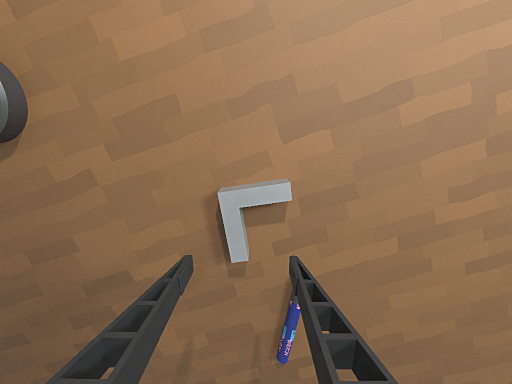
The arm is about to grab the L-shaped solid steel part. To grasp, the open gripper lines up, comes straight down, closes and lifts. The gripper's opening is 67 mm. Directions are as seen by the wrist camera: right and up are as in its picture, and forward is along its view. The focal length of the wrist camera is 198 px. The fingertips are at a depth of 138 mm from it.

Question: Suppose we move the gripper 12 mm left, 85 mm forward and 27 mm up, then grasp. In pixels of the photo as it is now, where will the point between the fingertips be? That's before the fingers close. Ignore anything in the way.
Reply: (236, 212)

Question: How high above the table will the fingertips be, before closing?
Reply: 12 mm

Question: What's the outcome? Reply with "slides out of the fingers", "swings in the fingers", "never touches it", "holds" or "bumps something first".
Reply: holds

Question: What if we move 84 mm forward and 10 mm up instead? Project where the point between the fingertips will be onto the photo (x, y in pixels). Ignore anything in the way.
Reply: (246, 227)

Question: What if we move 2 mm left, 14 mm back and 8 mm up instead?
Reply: (235, 258)

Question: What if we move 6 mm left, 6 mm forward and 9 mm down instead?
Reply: (233, 272)

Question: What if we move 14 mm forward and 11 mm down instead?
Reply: (242, 271)

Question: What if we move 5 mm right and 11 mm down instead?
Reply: (248, 279)

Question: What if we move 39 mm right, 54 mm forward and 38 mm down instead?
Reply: (285, 282)

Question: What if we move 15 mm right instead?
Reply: (262, 263)
